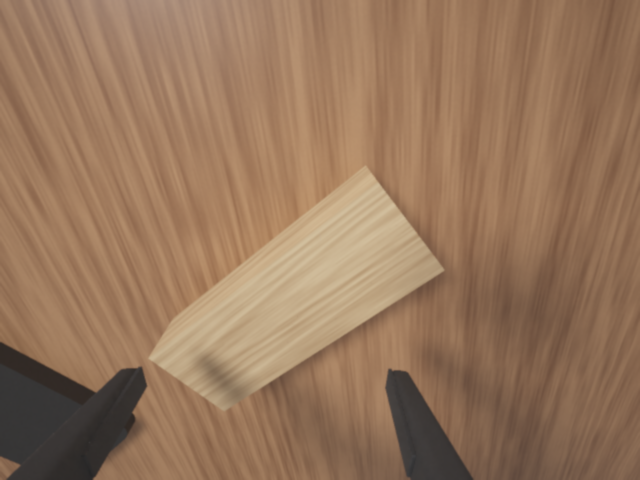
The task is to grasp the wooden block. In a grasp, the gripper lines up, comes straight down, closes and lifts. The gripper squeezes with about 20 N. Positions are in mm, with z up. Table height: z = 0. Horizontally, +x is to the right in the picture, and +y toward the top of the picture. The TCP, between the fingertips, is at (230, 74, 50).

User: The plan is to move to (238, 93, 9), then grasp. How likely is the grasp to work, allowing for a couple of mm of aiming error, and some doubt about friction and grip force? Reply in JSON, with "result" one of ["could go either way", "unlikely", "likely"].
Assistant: {"result": "unlikely"}

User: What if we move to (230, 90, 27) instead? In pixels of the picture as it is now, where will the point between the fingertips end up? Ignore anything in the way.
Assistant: (272, 298)

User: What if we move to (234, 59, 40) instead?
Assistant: (283, 383)

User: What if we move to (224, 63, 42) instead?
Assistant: (255, 382)
